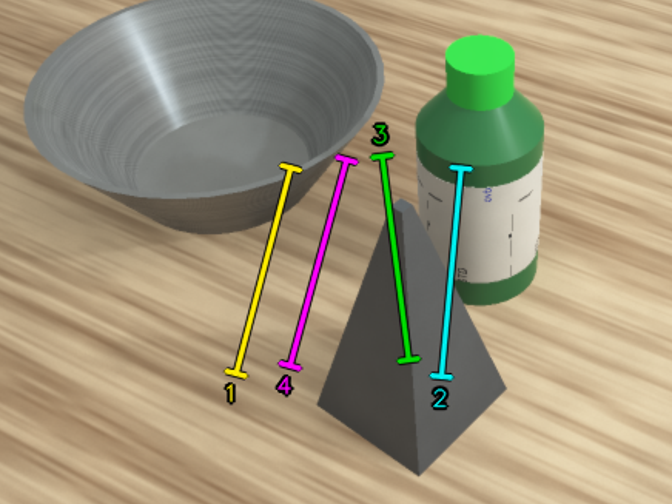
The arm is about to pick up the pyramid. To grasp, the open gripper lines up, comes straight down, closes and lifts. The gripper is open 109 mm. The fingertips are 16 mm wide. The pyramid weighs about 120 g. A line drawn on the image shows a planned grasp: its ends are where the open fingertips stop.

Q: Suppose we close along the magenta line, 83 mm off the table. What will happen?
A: The fingers miss it, and close on air.
